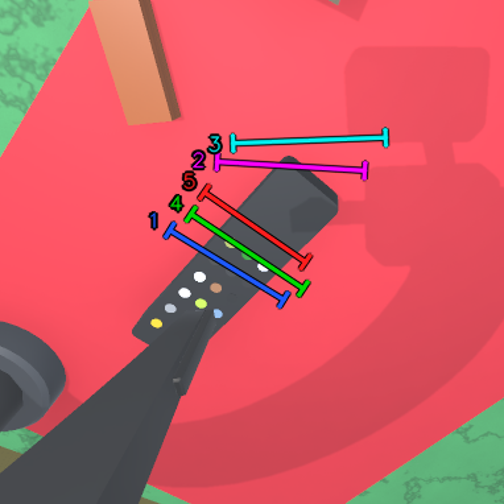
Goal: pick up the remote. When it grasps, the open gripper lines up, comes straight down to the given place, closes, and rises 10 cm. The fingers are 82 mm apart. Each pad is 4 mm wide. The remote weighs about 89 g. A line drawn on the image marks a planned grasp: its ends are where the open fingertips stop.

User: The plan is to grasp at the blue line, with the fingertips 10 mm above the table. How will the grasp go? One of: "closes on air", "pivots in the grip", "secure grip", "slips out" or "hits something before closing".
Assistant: secure grip
